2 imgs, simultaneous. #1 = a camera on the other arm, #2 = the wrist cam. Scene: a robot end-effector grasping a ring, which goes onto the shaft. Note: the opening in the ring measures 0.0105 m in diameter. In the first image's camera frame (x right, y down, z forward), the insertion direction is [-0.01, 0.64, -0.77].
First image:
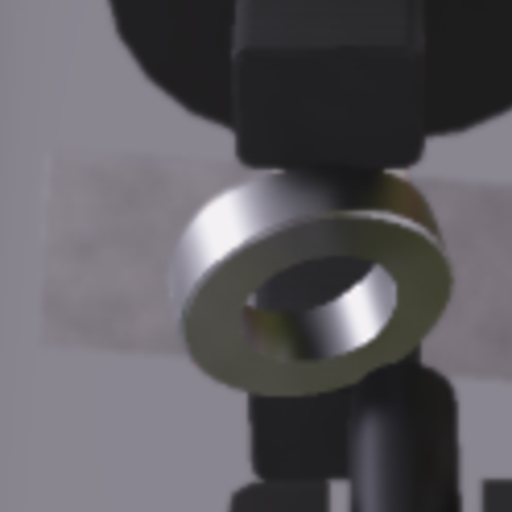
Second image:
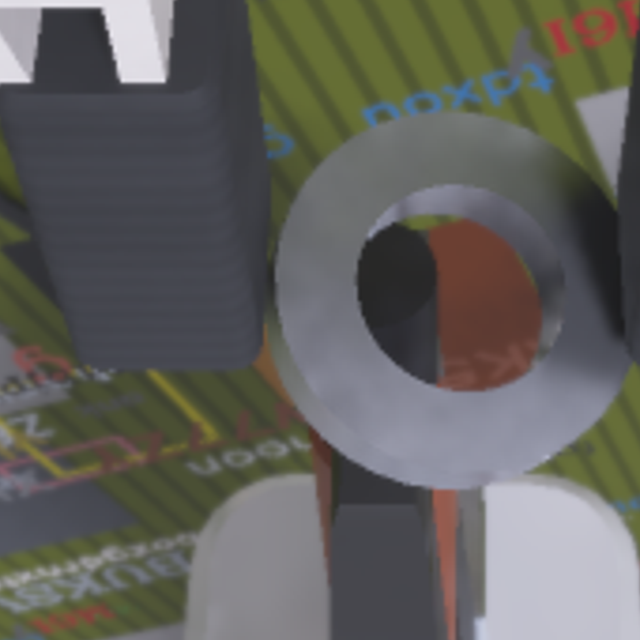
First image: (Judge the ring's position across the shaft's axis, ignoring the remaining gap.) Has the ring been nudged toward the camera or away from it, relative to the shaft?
Toward it

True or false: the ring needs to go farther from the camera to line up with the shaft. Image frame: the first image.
True

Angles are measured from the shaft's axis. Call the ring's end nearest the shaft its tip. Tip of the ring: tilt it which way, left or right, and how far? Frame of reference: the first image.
14° to the left

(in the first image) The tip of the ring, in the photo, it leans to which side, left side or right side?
right

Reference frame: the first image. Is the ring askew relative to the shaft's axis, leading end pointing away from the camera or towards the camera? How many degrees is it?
13° away

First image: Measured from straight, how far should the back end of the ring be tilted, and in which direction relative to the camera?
13°, away from the camera
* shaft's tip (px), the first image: (403, 403)
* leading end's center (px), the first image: (318, 310)
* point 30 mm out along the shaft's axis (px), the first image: (400, 144)
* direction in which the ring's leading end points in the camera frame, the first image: [0.23, 0.77, -0.59]
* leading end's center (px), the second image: (442, 311)
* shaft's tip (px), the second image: (374, 272)
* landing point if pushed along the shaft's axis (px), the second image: (442, 360)
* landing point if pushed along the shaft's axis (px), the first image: (317, 359)

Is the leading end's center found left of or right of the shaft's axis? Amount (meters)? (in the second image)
0.0035 m right
